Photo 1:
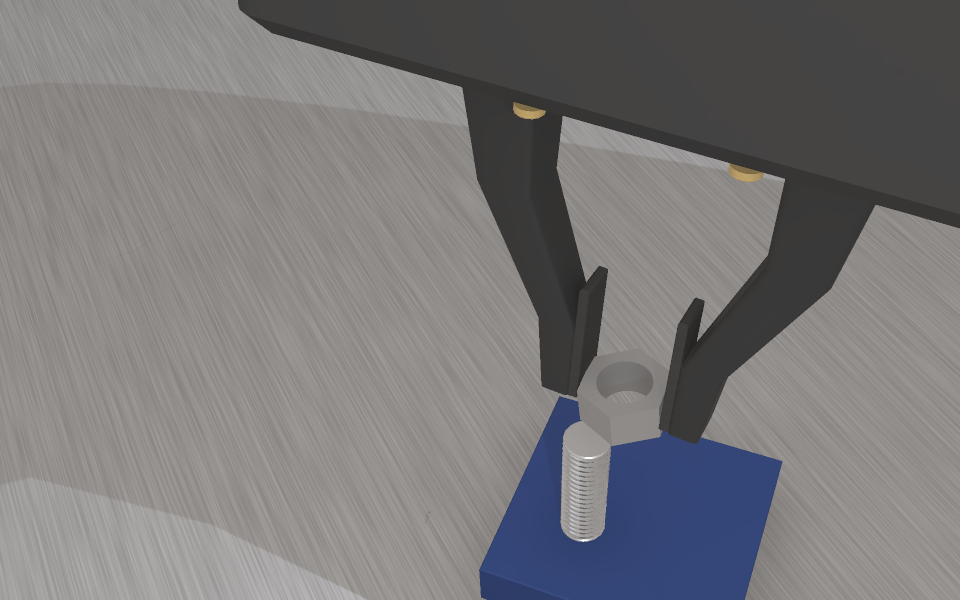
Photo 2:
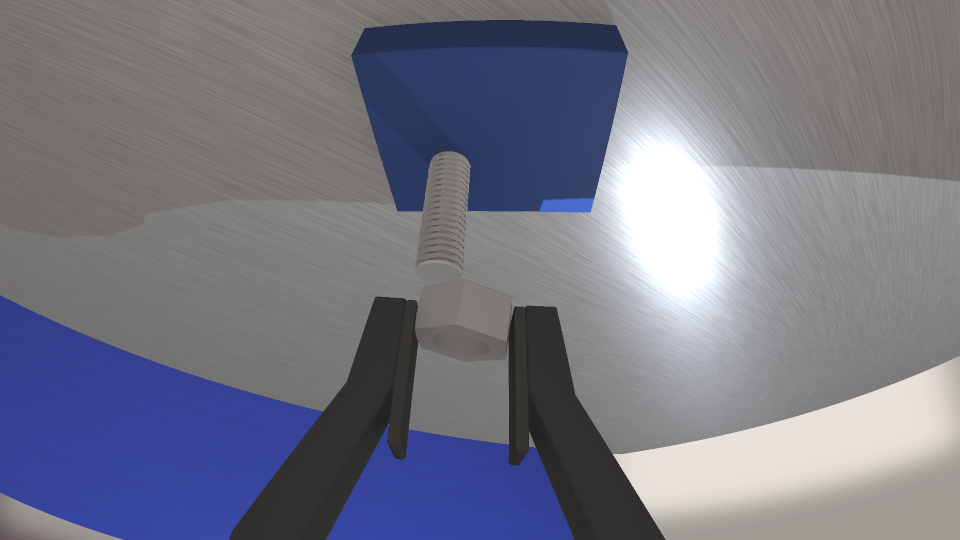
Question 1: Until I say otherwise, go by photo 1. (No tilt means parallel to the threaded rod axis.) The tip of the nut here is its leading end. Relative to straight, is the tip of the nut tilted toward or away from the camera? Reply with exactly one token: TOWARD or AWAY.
TOWARD
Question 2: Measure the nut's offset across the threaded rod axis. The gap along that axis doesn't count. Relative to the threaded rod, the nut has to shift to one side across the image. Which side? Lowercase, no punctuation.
left
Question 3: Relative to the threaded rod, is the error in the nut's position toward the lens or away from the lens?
Away from the lens
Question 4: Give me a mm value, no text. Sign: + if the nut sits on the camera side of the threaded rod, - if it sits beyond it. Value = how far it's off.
-2
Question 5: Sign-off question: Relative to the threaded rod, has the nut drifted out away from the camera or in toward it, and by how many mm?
Out away from the camera, 2 mm
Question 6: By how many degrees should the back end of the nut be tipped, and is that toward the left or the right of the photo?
6°, toward the right.
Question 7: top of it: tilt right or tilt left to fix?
right
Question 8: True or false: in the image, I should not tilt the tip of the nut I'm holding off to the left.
False
